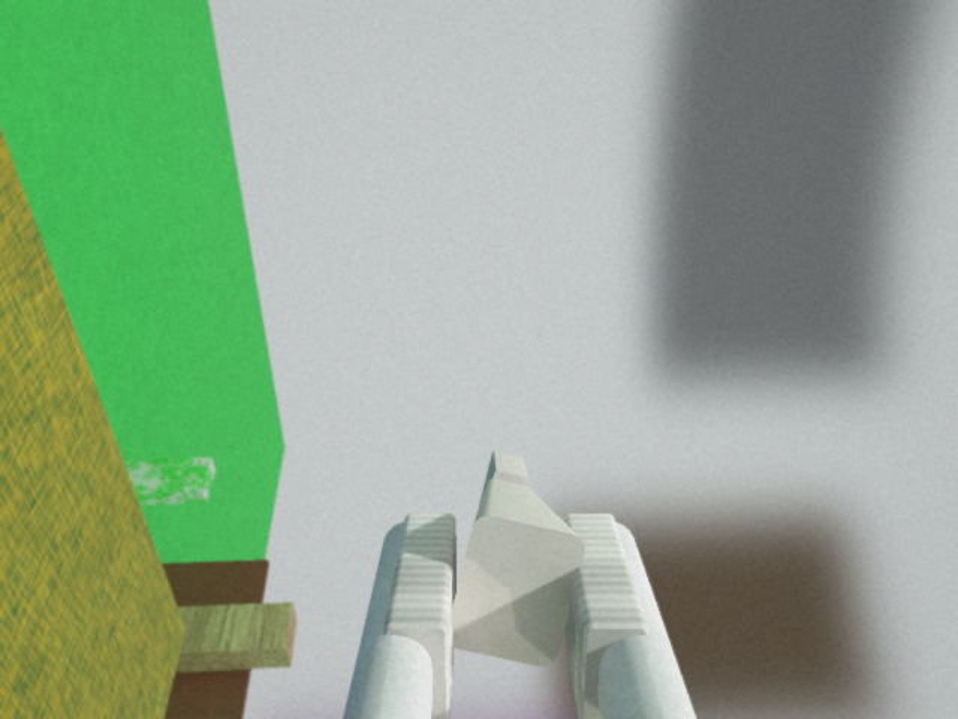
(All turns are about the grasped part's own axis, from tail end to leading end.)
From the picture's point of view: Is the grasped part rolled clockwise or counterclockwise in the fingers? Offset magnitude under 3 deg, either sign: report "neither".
clockwise
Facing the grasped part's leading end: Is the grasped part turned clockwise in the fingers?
no
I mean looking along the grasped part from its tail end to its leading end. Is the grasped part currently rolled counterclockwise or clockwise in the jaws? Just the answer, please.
clockwise
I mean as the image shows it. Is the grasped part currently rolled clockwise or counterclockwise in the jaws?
clockwise
